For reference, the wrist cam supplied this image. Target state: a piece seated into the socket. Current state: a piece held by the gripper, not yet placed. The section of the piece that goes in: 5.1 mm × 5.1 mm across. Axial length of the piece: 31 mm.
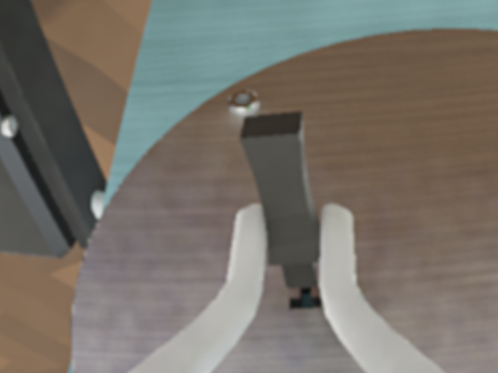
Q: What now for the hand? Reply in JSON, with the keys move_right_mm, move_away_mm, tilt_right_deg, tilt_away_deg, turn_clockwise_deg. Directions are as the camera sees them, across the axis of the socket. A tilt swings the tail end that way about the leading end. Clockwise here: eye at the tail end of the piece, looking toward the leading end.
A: {"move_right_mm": -0.2, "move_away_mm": 0.0, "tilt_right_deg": 0, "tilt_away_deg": -14, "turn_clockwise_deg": -1}
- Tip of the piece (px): (303, 279)
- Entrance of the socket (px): (305, 294)
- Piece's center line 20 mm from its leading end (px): (283, 183)
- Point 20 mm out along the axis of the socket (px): (290, 225)

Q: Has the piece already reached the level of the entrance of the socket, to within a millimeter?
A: No
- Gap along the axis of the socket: 5.0 mm
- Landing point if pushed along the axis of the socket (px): (306, 294)
